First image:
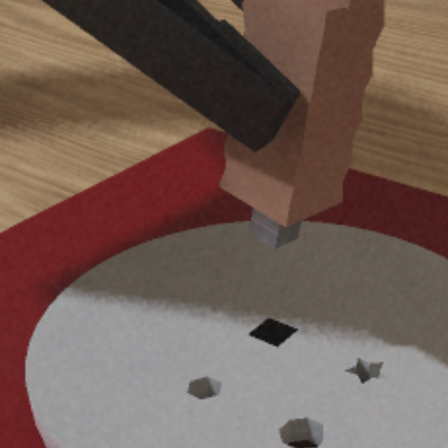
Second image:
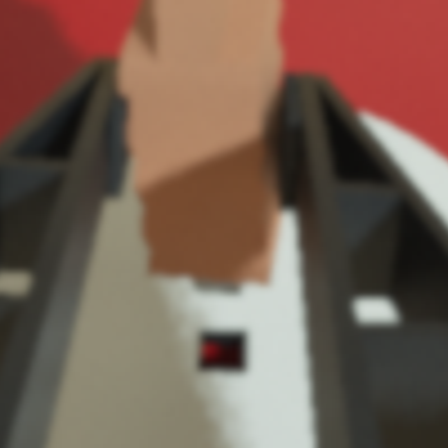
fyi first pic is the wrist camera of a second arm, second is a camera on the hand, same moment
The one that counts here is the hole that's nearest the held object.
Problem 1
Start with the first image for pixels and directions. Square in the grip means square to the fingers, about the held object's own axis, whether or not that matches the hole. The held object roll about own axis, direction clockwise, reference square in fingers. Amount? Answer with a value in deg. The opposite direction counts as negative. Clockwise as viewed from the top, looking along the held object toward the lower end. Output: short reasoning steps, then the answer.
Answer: Across its lower end, its midline runs from (260, 228) to (286, 244)
Square in the fingers, that would run from (259, 228) to (288, 243)
So it's rolled about 7° clockwise
Answer: 7

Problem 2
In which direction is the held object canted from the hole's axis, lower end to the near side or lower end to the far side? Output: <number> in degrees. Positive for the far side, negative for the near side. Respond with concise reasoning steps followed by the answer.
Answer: If it were straight, the held object would be seen about 61° from end-on
It's seen about 59° from end-on
Its top leans 61 - 59 = 2° to the near side, so its lower end points to the far side
Answer: 2

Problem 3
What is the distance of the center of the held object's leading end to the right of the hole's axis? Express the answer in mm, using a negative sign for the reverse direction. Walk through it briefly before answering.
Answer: Lower end at (273, 236), hole at (273, 332)
Gap along the axis ≈ 19.4 mm
Pushed straight in, it lands at (273, 332)
Its miss has a component of 0.7 px right
Scale that way ≈ 5.57 px/mm
Offset = 0.7 / 5.57 = 0.1 mm
Answer: 0.1

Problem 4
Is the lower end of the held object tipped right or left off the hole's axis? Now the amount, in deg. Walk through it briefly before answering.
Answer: Lower end at (273, 236)
30 mm back along its center line: (306, 57)
If it were straight, that would be at (273, 51)
The difference has a component of 33.0 px right
At about 6.93 px/mm, that's 33.0 / 6.93 = 4.8 mm
Its top leans asin(4.8 / 30) = 9° that way, so its lower end points left
Answer: 9° left
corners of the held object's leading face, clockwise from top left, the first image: (249, 233), (272, 223), (298, 238), (275, 249)
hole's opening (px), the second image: (223, 350)
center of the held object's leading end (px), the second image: (222, 276)
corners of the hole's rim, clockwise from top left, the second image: (200, 328), (249, 330), (247, 373), (197, 371)
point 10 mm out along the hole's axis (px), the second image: (222, 315)
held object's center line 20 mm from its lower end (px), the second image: (212, 158)
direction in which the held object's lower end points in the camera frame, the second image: [0.05, 0.75, 0.66]
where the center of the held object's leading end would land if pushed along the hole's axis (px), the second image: (223, 349)
